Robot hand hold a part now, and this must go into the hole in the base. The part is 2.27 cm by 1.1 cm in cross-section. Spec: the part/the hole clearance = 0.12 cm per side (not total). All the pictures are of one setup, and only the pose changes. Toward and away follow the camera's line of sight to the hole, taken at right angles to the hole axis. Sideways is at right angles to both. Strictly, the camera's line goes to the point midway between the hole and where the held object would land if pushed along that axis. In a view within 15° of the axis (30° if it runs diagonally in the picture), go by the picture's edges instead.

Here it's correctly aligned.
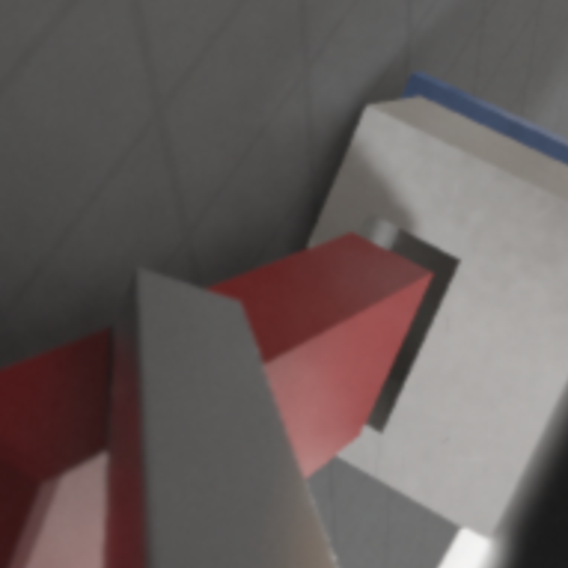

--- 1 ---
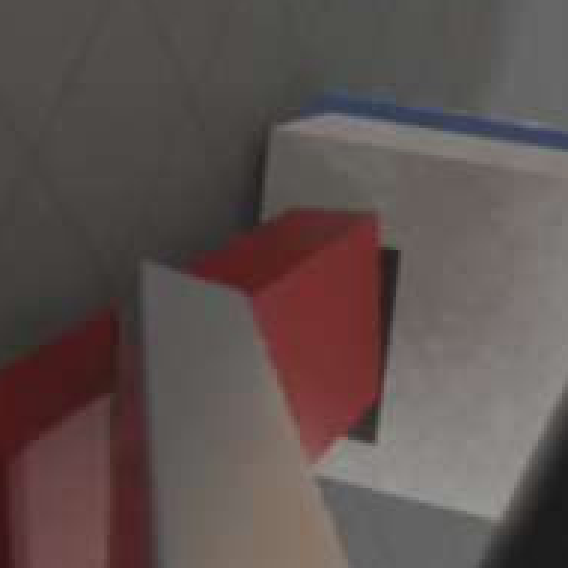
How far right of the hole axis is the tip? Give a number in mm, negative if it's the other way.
+0.8
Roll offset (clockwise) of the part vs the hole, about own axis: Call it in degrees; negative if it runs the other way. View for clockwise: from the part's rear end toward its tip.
-6.7
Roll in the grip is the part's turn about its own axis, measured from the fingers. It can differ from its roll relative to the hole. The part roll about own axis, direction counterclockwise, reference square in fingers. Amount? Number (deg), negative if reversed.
+22.8
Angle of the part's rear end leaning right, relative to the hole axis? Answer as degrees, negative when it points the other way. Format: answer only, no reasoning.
+1.7
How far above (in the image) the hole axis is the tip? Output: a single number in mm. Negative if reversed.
+5.4
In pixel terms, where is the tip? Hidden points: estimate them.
(337, 299)
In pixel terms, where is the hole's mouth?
(337, 337)
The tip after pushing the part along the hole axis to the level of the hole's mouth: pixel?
(344, 295)

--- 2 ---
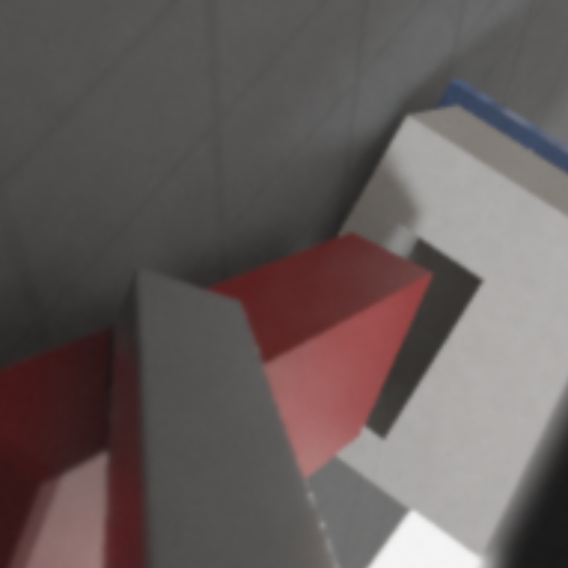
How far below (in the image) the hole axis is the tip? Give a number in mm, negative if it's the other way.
-1.8
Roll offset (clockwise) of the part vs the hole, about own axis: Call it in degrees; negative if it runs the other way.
-6.9
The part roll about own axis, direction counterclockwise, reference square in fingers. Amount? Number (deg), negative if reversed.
0.0
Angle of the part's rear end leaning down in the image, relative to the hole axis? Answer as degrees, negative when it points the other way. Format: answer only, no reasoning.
0.0
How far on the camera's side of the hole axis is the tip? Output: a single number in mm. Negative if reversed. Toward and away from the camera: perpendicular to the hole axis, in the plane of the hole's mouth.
-0.7
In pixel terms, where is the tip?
(358, 333)
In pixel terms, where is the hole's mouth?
(389, 331)
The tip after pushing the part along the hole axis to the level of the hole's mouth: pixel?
(377, 321)
